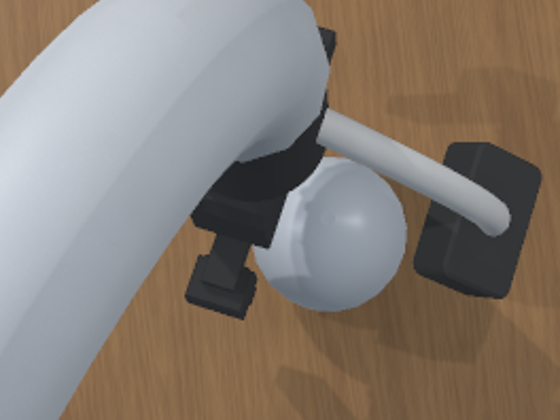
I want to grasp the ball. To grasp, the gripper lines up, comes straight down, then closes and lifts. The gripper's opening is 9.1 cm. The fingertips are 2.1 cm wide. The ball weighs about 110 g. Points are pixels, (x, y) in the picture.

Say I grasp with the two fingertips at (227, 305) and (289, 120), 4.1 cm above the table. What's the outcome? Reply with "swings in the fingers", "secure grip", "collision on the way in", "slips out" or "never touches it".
slips out
